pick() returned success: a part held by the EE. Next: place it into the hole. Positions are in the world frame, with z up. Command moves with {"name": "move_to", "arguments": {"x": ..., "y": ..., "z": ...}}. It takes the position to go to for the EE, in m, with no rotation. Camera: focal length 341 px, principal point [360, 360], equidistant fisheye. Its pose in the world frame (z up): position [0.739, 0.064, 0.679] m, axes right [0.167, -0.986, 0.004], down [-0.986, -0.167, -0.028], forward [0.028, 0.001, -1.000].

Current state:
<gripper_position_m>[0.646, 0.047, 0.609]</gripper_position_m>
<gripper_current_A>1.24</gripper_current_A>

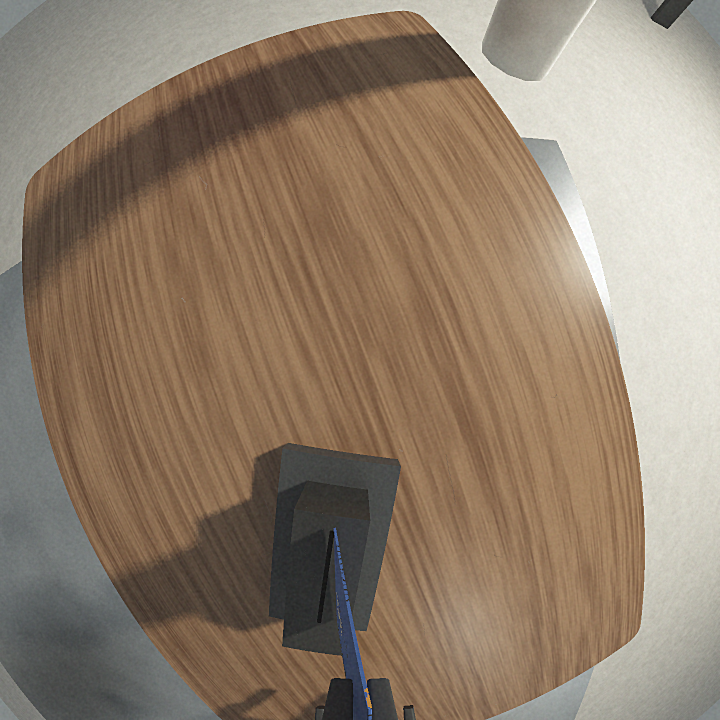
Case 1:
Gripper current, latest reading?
1.24 A
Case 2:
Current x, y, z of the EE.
[0.646, 0.047, 0.609]
